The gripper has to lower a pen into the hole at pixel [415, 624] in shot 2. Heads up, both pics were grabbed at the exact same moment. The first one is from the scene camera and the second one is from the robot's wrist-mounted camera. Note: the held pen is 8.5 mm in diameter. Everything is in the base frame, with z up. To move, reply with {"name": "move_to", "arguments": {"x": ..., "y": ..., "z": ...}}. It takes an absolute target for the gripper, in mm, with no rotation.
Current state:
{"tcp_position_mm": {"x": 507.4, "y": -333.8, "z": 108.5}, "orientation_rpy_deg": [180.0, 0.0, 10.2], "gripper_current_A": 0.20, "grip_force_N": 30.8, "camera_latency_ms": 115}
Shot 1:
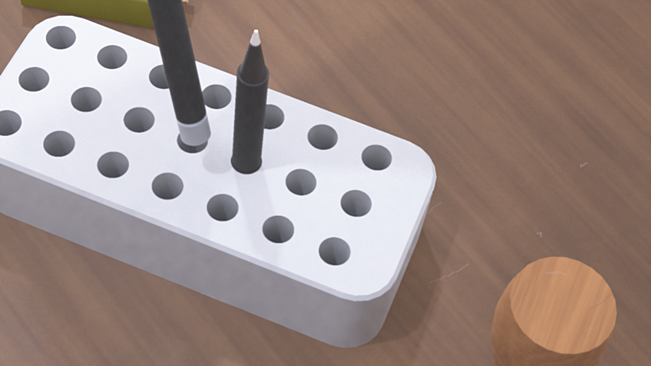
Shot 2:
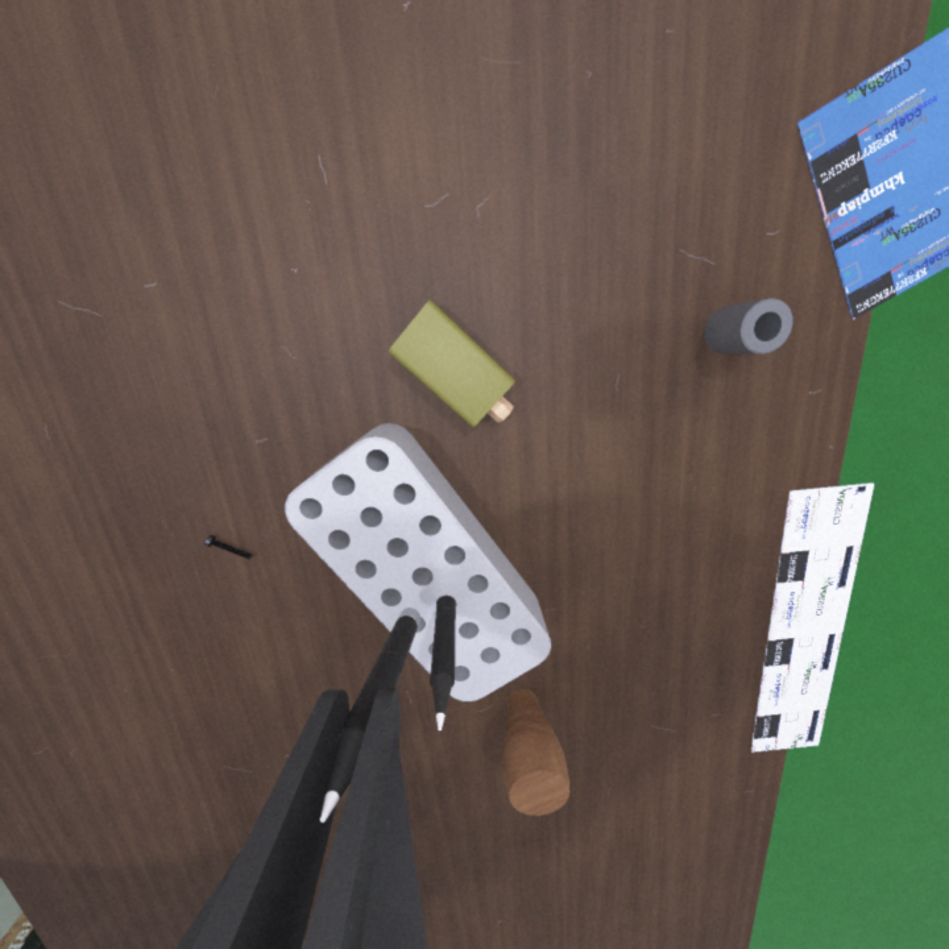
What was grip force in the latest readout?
30.8 N
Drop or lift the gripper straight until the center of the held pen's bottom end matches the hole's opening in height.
{"name": "move_to", "arguments": {"x": 507.4, "y": -333.8, "z": 92.6}}
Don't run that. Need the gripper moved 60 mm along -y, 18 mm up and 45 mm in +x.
{"name": "move_to", "arguments": {"x": 552.4, "y": -393.8, "z": 126.5}}
